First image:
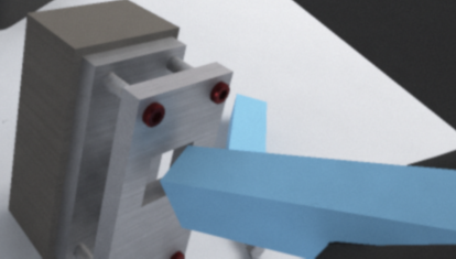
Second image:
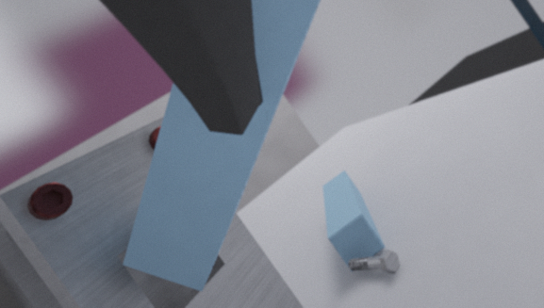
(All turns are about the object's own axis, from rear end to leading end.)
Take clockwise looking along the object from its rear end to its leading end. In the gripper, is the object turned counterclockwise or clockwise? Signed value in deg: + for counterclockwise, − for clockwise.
2
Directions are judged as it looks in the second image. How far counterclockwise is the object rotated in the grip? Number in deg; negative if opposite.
2
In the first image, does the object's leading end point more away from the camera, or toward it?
away
